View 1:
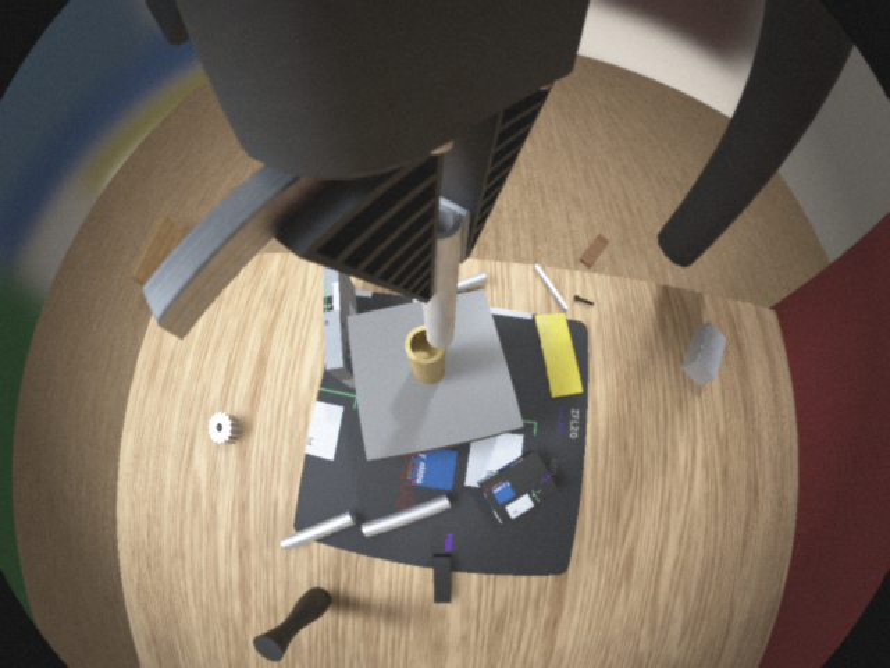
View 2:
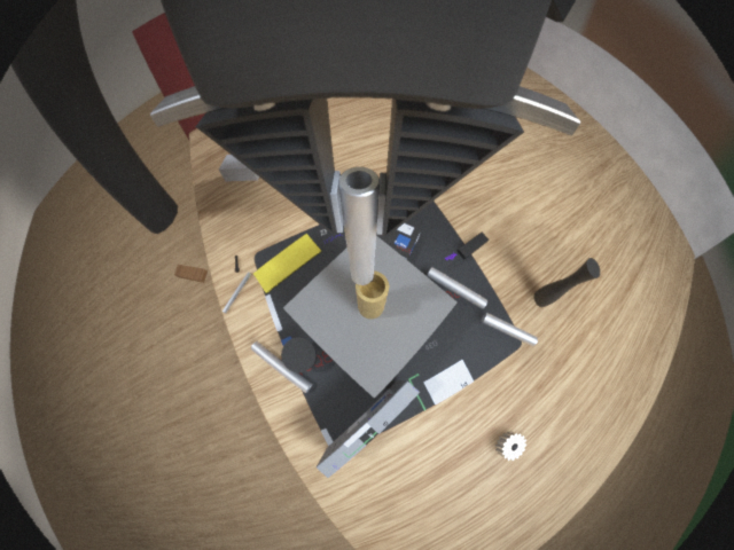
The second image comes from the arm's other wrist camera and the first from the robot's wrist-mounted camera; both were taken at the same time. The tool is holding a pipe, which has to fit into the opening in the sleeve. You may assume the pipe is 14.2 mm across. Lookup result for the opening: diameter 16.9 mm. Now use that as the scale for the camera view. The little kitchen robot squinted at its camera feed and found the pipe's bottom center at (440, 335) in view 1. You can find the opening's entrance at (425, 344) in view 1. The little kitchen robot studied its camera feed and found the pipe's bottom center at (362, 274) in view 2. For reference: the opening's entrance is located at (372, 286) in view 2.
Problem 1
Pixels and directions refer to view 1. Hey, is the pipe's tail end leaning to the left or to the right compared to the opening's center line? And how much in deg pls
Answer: 0°
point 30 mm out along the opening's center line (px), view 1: (421, 321)
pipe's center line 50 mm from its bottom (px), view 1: (438, 286)
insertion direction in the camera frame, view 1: [0.00, 0.37, 0.93]
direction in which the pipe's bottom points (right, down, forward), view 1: [0.00, 0.37, 0.93]
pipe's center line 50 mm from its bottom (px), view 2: (360, 233)
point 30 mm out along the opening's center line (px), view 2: (373, 267)
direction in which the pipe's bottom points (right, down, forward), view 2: [0.00, 0.37, 0.93]
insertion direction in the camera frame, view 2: [0.00, 0.37, 0.93]
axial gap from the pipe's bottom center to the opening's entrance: 6.8 mm
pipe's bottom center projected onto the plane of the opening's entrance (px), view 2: (362, 278)
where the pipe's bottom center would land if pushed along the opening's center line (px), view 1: (440, 340)
